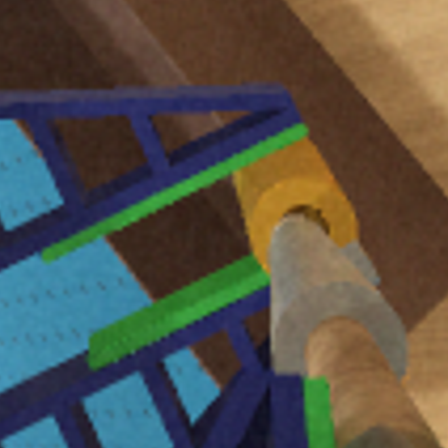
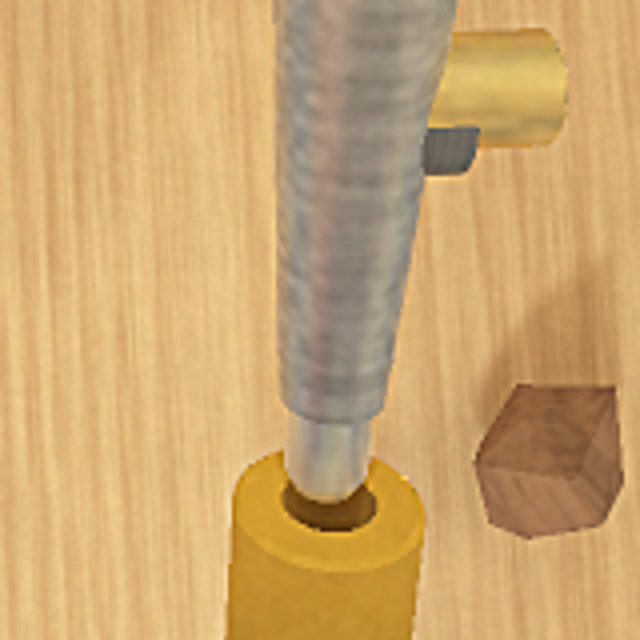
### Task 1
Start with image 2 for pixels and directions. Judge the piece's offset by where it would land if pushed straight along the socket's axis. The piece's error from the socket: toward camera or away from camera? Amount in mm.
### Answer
Toward camera, 1 mm.
